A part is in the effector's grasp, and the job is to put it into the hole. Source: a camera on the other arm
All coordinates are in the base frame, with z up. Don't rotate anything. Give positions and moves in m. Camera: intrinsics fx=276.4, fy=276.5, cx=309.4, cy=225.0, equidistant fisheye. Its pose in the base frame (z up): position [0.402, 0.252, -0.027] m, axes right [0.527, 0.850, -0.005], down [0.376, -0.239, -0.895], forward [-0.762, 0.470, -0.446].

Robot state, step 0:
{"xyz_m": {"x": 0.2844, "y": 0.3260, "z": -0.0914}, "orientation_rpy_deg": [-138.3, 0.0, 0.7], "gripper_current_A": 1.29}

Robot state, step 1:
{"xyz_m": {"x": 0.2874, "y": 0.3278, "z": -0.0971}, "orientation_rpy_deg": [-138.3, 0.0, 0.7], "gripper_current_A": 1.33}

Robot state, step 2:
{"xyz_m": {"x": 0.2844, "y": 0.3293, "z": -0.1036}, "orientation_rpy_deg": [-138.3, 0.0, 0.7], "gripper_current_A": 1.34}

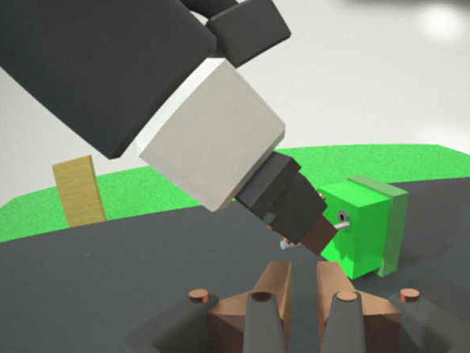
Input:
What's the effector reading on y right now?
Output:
0.3293 m
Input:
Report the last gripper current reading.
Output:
1.34 A
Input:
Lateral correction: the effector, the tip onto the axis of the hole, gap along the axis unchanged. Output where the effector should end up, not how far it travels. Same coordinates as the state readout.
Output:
{"x": 0.2764, "y": 0.3293, "z": -0.1025}
